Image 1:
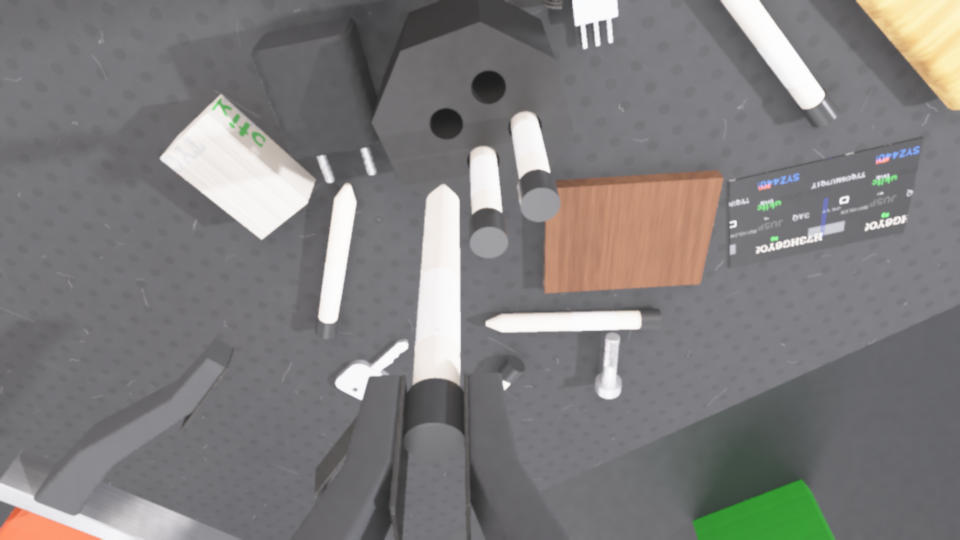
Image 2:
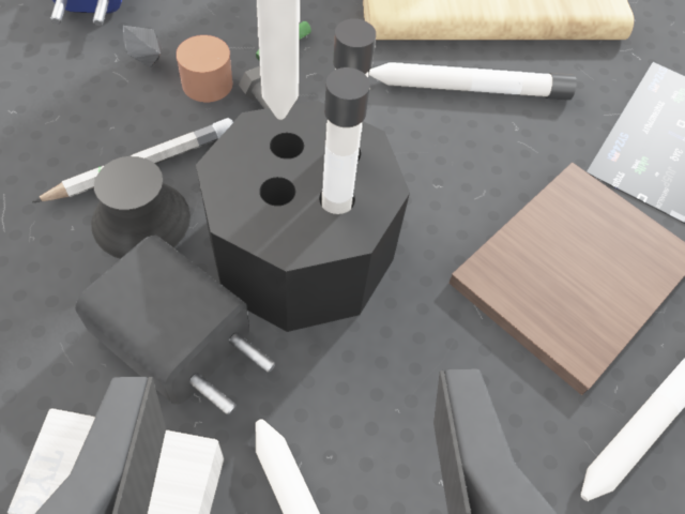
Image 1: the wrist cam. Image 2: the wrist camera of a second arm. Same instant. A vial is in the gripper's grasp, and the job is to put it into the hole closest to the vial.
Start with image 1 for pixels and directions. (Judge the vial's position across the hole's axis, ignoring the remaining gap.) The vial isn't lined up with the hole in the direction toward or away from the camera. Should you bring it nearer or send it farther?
Nearer
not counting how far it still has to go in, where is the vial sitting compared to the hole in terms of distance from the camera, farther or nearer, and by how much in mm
farther, 3.3 mm
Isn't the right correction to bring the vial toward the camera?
Yes
